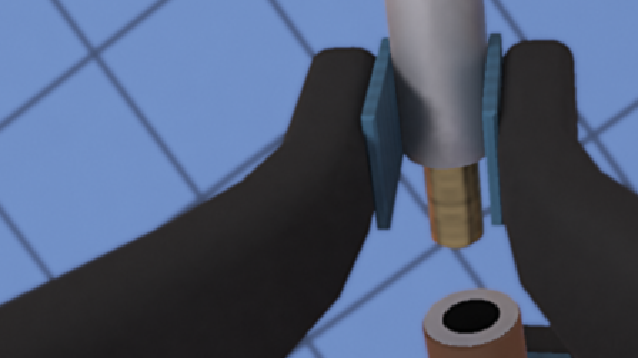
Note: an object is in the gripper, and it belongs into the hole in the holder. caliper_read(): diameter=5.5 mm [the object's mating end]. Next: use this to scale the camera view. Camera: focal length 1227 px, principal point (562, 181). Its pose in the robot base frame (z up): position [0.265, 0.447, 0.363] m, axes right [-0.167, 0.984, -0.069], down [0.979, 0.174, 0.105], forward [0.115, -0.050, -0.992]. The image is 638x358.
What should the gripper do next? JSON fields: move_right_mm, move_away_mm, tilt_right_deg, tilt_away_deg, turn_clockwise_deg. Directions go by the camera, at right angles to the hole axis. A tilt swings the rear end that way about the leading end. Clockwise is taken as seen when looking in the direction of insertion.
{"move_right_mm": 0.1, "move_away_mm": 0.2, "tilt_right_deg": -3, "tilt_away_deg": 2, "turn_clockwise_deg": 0}

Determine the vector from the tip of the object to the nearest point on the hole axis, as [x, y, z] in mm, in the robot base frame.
[-0.1, 0.0, -0.2]

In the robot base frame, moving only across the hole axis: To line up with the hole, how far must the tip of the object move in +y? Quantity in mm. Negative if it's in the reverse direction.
0.0

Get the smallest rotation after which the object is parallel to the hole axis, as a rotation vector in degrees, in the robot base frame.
[2, -1, 3]

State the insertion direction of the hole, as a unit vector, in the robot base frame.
[0.88, 0.21, -0.41]

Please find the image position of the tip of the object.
(458, 238)

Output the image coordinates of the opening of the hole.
(471, 316)

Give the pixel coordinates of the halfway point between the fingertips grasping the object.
(446, 88)

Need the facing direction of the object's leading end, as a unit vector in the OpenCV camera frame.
[0.04, 0.85, 0.53]

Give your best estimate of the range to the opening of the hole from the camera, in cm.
13.0 cm

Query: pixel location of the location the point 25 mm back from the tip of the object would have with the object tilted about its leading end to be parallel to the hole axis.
(421, 8)

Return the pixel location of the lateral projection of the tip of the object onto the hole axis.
(458, 237)

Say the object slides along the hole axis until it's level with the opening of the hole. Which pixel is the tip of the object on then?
(470, 317)
